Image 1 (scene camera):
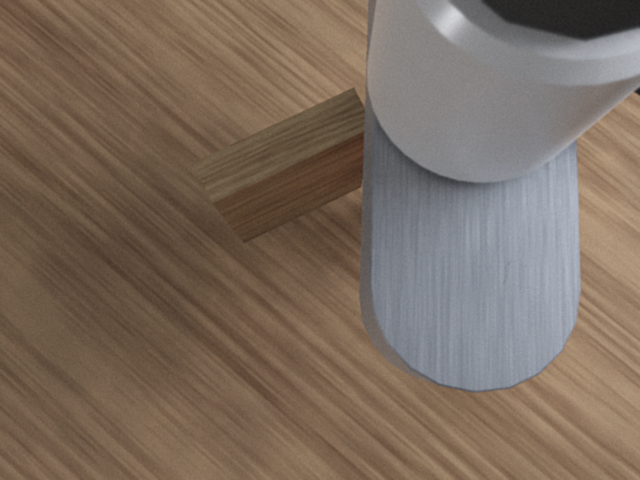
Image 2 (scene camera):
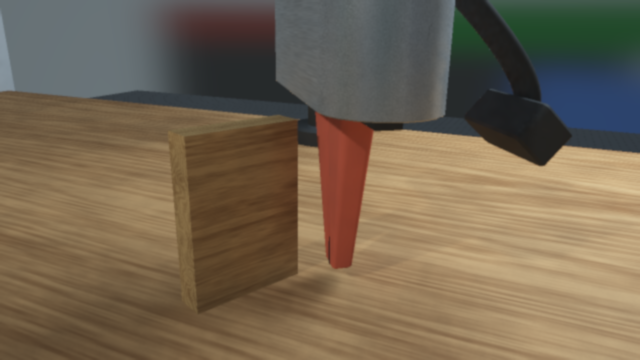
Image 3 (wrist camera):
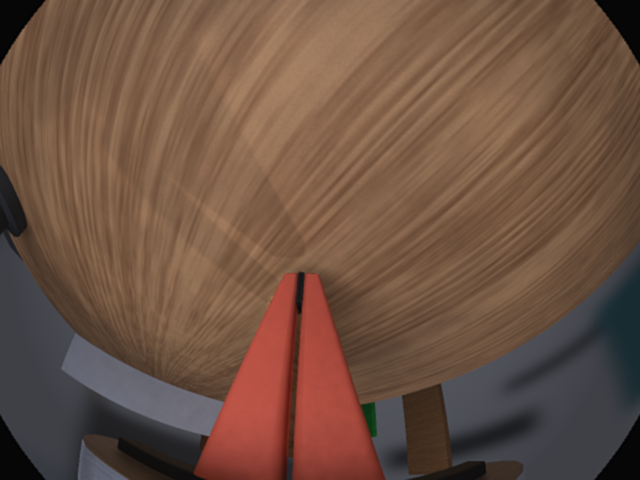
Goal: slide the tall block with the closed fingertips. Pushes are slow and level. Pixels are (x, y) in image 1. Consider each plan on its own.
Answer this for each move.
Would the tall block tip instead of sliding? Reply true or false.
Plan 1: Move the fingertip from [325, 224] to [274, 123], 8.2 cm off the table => true
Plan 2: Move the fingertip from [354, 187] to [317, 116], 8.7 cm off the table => true
